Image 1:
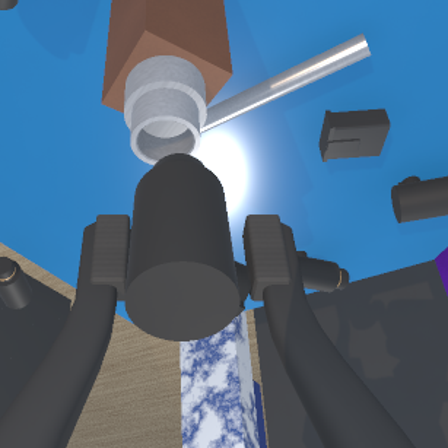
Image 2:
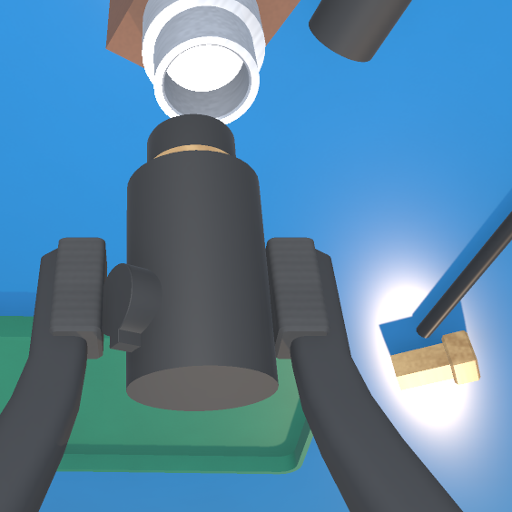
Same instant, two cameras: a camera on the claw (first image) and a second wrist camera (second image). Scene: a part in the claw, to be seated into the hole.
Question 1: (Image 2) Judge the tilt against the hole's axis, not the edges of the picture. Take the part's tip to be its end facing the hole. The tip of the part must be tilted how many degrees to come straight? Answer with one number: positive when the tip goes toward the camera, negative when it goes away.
-16°

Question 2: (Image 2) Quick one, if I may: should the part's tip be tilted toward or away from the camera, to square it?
Away

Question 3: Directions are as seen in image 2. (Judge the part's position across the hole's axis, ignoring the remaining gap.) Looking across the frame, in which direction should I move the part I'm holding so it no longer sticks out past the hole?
To the right.

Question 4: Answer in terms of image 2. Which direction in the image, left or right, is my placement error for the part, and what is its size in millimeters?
Left, 3.2 mm

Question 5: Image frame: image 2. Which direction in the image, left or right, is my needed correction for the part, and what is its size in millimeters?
Right, 3.2 mm

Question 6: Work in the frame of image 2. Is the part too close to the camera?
No.
